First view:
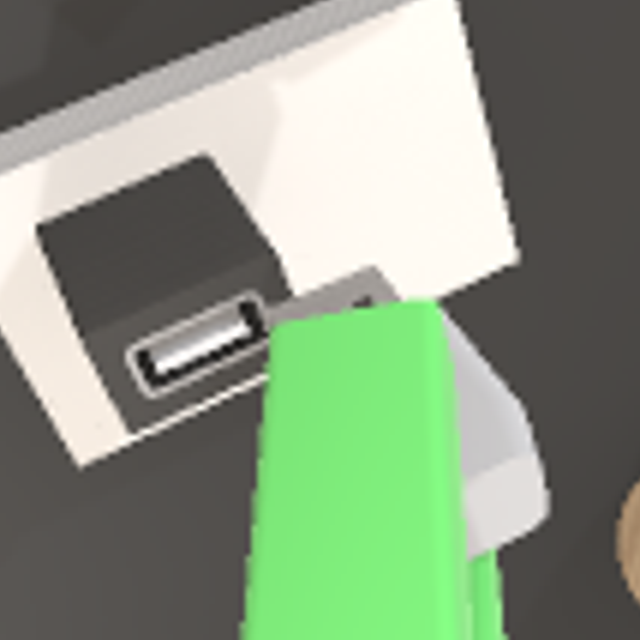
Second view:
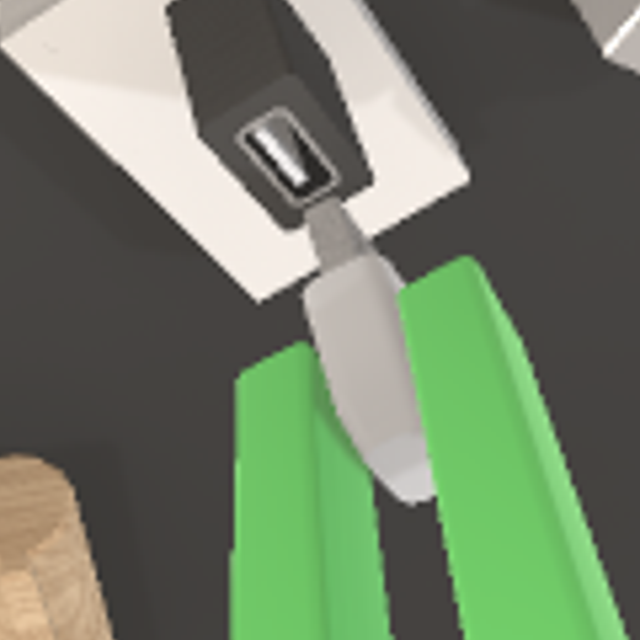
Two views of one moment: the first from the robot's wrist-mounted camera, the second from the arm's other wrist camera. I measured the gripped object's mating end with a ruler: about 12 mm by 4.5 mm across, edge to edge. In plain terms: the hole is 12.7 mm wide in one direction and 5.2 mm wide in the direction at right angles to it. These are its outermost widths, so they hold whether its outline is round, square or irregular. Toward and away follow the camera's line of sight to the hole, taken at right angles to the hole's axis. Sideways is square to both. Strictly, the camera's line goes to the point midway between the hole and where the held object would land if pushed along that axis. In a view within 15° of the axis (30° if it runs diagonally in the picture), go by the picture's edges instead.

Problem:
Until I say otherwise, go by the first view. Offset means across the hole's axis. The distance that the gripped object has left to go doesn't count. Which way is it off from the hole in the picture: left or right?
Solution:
Right
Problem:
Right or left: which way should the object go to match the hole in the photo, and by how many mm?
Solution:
Left, 12 mm
